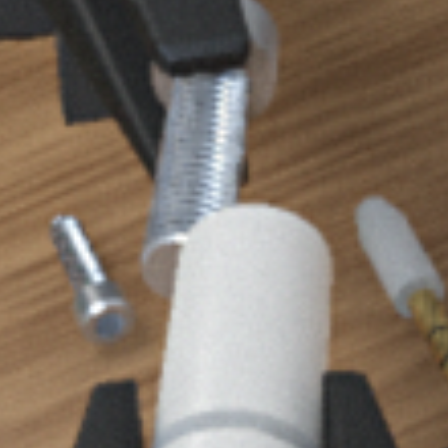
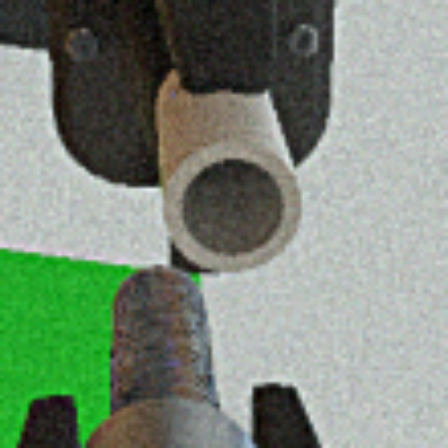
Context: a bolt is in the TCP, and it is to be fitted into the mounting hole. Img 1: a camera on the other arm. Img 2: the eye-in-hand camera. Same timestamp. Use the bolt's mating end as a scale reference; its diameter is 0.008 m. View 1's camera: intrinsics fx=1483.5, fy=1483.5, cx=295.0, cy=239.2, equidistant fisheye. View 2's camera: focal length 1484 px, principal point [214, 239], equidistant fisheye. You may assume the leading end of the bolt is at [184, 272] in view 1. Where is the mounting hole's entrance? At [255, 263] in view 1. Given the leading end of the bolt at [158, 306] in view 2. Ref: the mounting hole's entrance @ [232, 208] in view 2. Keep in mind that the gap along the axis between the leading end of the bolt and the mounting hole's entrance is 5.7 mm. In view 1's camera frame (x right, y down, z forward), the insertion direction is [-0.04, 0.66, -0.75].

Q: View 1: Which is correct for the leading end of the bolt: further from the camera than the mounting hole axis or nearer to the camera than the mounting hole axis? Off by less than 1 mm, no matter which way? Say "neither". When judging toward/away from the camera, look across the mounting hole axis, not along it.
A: Further
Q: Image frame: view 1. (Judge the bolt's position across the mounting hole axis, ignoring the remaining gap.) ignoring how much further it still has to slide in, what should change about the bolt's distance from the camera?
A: make it closer
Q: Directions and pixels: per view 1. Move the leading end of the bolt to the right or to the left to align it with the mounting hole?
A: Right
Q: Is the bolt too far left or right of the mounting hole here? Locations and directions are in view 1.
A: left
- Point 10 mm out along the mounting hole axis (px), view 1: [263, 182]
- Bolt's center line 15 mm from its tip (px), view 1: [201, 161]
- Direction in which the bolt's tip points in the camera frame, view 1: [-0.04, 0.66, -0.75]
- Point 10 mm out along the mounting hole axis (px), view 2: [241, 251]
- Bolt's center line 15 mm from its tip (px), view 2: [163, 388]
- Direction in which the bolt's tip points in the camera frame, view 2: [-0.06, -0.37, 0.93]
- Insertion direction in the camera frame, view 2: [-0.06, -0.37, 0.93]
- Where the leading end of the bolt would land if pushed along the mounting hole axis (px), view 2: [157, 279]
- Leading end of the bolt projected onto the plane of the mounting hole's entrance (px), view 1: [178, 319]
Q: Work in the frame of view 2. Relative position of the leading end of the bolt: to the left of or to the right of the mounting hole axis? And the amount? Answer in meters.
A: 0.0072 m left
